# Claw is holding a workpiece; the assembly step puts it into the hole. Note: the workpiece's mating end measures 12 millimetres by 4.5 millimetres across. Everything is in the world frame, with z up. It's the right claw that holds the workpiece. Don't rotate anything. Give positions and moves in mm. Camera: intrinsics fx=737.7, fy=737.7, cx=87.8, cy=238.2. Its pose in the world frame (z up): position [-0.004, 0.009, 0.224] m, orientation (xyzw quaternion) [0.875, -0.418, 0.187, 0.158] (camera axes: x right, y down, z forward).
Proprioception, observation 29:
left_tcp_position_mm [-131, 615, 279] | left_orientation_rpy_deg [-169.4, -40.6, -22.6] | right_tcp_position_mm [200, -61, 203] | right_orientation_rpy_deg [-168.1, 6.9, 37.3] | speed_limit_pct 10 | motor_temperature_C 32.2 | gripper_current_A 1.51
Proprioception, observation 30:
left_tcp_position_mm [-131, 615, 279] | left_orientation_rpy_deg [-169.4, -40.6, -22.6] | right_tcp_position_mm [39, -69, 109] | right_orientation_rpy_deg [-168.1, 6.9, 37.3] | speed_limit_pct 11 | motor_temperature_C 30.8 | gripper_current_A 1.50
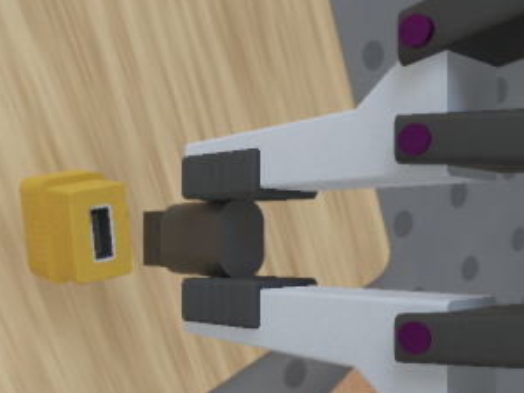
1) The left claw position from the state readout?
[-131, 615, 279]
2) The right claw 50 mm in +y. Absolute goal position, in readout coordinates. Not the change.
[39, -19, 109]
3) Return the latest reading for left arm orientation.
[-169.4, -40.6, -22.6]
